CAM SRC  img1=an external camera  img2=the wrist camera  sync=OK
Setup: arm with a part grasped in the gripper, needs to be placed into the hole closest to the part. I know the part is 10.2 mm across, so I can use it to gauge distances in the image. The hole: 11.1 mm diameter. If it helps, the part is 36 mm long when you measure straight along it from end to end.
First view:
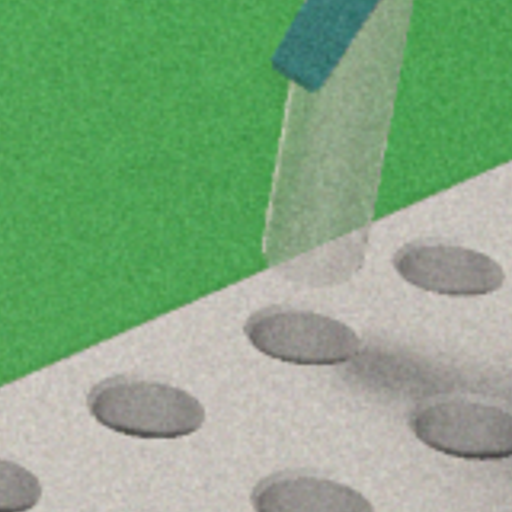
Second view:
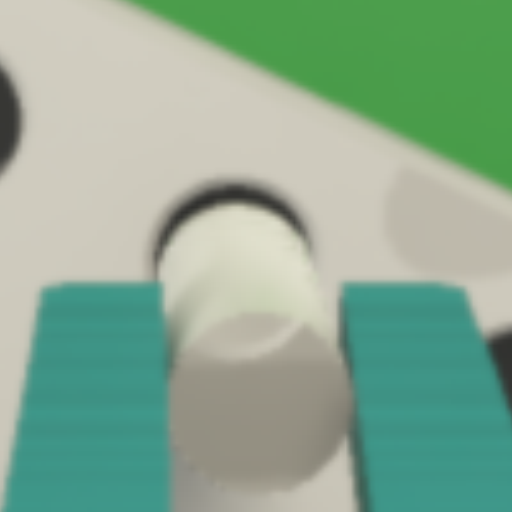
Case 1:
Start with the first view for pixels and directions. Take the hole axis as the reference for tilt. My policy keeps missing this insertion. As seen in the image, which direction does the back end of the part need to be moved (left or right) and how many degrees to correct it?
Left, 4 degrees

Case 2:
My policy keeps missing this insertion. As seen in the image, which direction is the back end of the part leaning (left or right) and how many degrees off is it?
Right, 4 degrees

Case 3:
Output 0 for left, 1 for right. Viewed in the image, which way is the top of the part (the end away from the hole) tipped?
1
